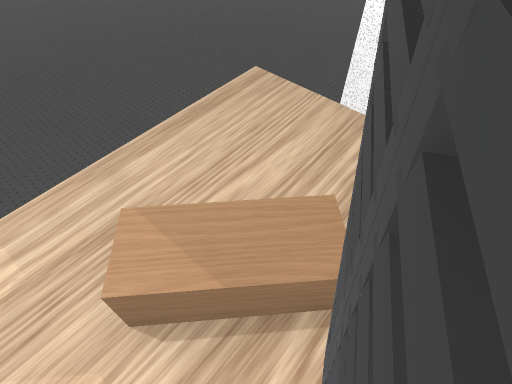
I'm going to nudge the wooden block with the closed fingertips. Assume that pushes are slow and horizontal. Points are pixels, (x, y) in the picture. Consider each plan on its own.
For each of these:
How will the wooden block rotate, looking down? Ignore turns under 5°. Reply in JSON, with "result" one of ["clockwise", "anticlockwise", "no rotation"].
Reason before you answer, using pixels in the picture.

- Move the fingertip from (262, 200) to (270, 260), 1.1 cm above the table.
Center of mass: (233, 259)
Looking along the push, its line passes 2.2 cm left of the center of mass.
Pushing on the left turns it clockwise.
Answer: {"result": "clockwise"}

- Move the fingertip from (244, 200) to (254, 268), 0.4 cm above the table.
Center of mass: (233, 259)
Looking along the push, its line passes 1.3 cm left of the center of mass.
Pushing on the left turns it clockwise.
Answer: {"result": "clockwise"}
